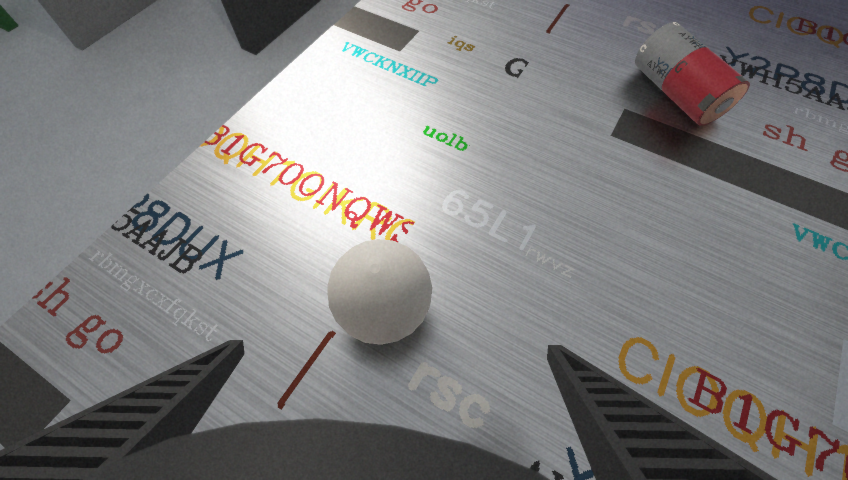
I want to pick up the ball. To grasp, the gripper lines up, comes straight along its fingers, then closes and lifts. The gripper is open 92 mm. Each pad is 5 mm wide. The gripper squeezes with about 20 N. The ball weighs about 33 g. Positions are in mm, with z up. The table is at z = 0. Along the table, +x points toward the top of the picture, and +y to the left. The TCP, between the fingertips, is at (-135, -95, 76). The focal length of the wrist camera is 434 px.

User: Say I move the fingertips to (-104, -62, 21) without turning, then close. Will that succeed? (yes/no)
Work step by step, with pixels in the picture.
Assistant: Open fingertips: (229, 311) and (433, 314)
Their height above the table: 21 mm
Way in: clear.
The fingers overlap it by 17 mm from their tips.
They only catch its edge, so the first finger pushes it aside.
Answer: no
